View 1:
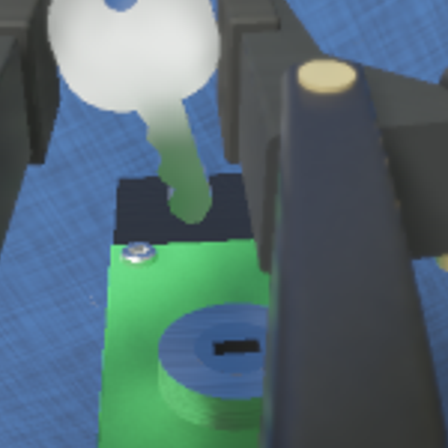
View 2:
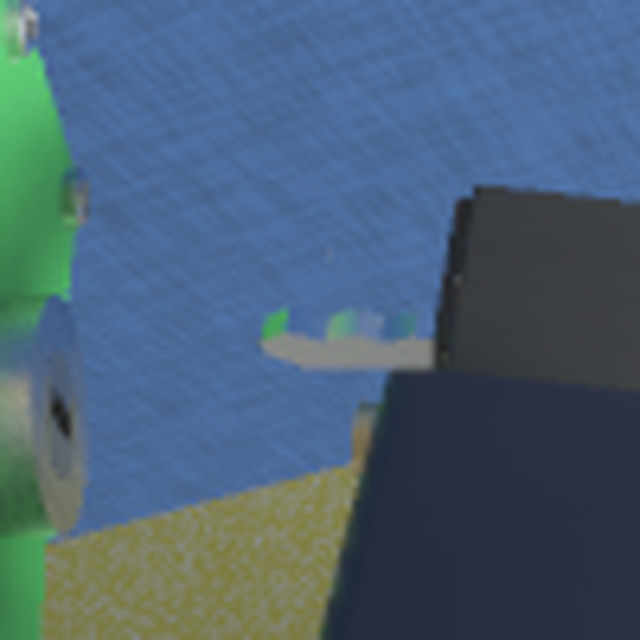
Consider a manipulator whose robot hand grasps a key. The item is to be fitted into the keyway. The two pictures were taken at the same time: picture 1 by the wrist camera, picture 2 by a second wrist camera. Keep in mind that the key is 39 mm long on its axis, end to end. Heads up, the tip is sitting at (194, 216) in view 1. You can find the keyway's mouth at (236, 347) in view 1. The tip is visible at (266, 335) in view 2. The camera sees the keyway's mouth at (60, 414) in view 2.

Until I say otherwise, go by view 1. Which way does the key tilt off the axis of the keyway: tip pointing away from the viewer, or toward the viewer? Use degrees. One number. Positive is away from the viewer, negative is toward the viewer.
13
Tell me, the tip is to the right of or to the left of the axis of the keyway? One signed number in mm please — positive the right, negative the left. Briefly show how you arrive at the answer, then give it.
Tip at (194, 216), keyway at (236, 347)
Gap along the axis ≈ 20.7 mm
Pushed straight in, it lands at (195, 331)
Its miss has a component of 41.8 px to the left
Scale that way ≈ 6.88 px/mm
Offset = 41.8 / 6.88 = 6.1 mm
Answer: -6.1
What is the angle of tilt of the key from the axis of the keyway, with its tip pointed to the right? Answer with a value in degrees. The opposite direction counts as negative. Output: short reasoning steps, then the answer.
Tip at (194, 216)
30 mm back along its center line: (133, 29)
If it were straight, that would be at (191, 4)
The difference has a component of 54.3 px to the left
At about 8.26 px/mm, that's 54.3 / 8.26 = 6.6 mm
Its rear end leans asin(6.6 / 30) = 13° that way, so its tip points to the right
Answer: 13
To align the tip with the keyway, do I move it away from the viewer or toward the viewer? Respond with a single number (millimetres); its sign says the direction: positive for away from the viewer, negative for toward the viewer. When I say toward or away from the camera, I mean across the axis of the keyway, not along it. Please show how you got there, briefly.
View 1: tip at (194, 216), keyway at (236, 347)
View 2: tip at (266, 335), keyway at (60, 414)
Let g be the gap along the axis, d the offset away from view 1's camera, and s the offset to the right in view 1
s ≈ -6.1 mm
In view 1 it looks 18.1 mm out along the axis: 0.77 g + 0.64 d + 0.02 s = 18.1
In view 2 it looks -6.5 mm across the axis (down is positive): -0.83 d + 0.55 s = -6.5
Solving: g = 20.5 mm, d = 3.8 mm
Answer: -3.8
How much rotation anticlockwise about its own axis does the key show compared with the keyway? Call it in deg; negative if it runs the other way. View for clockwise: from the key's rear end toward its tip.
-2
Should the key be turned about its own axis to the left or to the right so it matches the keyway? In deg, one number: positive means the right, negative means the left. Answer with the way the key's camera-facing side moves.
2
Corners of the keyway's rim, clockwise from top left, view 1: (212, 342), (258, 338), (261, 352), (214, 355)
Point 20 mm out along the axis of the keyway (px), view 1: (239, 233)
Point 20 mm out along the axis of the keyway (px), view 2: (265, 407)
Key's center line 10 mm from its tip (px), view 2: (366, 337)
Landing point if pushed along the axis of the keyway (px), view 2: (51, 344)
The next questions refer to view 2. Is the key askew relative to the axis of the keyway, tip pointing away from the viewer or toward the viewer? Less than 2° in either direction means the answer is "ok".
Away
